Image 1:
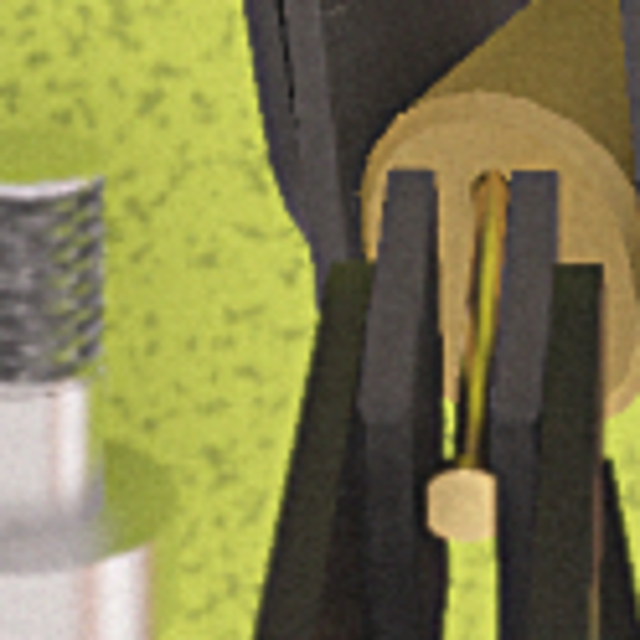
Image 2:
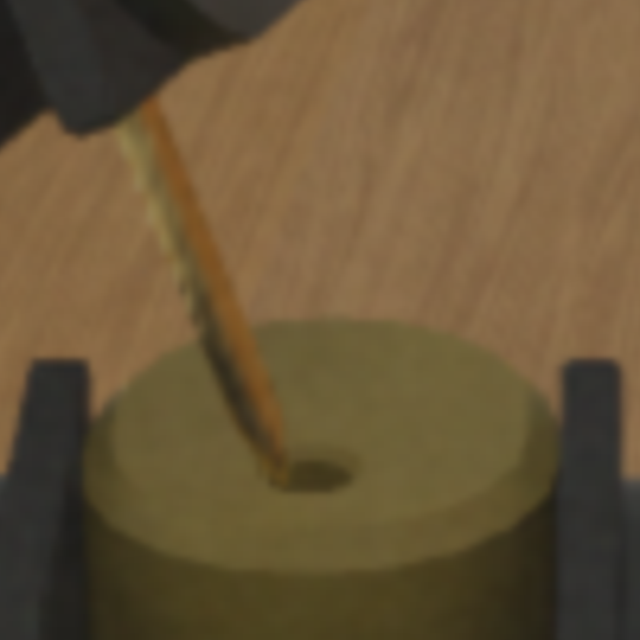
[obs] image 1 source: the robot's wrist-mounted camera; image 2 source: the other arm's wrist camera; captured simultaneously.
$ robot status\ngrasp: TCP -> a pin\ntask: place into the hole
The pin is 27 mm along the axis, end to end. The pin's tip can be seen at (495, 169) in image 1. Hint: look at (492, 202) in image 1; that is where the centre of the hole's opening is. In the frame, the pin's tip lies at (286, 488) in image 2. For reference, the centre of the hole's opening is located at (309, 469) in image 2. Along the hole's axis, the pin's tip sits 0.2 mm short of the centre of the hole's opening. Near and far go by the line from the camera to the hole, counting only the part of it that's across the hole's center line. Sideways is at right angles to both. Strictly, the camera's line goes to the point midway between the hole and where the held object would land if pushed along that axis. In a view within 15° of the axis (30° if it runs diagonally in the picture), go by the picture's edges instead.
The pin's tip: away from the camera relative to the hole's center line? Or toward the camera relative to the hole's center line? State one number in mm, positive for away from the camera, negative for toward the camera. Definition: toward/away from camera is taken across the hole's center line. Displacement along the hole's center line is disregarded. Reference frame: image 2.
-1.9
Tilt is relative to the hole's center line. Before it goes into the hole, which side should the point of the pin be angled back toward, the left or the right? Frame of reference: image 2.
It should be angled back toward the left.
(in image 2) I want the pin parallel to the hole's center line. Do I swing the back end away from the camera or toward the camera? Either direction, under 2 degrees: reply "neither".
toward
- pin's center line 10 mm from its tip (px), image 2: (181, 227)
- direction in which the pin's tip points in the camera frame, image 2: [0.36, 0.93, 0.11]
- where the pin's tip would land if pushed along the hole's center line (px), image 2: (286, 494)
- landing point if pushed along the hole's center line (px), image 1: (497, 168)
